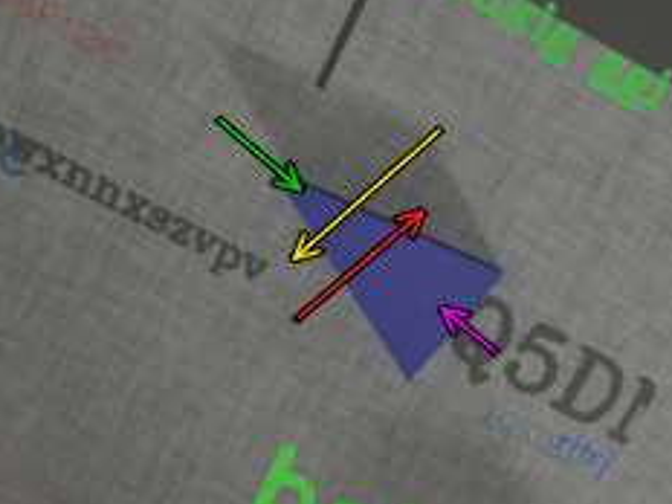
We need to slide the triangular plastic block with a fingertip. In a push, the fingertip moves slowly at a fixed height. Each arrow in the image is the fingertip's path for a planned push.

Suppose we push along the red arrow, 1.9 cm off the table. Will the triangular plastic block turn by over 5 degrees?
Yes
